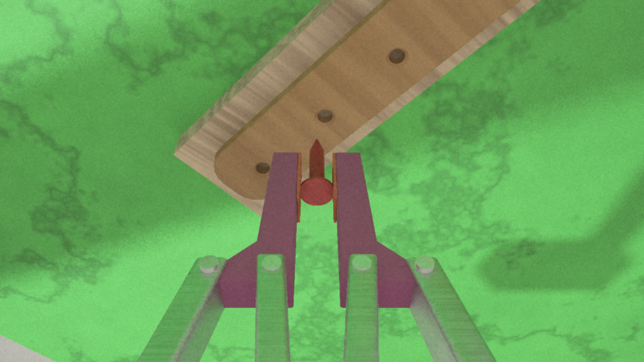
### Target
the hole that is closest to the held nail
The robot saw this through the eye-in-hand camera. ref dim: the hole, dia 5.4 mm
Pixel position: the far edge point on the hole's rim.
[325, 124]

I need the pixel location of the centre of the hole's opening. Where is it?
[325, 117]

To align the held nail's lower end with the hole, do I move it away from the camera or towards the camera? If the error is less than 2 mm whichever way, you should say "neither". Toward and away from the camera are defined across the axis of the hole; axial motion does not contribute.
neither

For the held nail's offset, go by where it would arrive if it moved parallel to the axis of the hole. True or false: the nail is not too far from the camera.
False

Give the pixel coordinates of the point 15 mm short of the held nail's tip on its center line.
[316, 166]

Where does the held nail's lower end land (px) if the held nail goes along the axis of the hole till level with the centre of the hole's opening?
[316, 120]

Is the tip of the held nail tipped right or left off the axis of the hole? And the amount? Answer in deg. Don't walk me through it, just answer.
0 deg

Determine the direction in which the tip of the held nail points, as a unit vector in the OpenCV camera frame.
[0.00, -0.63, 0.78]

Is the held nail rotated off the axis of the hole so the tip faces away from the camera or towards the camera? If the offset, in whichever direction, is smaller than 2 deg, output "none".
none

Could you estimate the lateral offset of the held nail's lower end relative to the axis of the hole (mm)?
3.1
